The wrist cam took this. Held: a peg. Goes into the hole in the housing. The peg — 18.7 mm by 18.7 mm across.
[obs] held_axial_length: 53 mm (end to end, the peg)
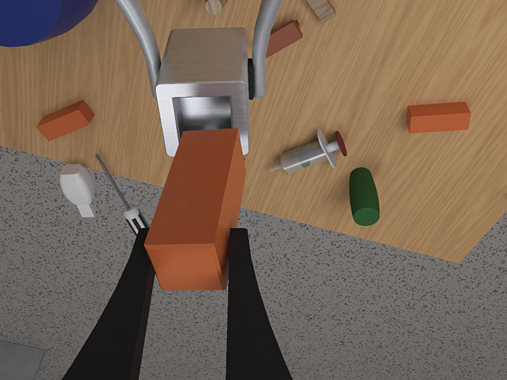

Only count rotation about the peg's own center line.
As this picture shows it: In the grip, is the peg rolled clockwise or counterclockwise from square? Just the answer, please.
counterclockwise
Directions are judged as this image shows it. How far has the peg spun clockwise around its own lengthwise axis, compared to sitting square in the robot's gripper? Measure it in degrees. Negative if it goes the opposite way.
-9
